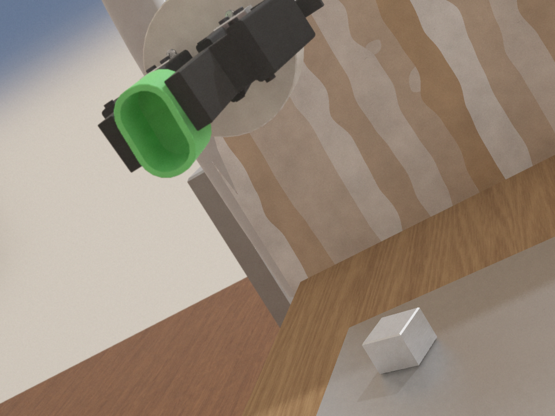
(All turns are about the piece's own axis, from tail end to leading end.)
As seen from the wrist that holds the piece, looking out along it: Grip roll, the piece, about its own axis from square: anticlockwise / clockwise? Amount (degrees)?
4 degrees anticlockwise
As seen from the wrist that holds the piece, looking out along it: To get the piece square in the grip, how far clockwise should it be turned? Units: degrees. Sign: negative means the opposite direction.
4
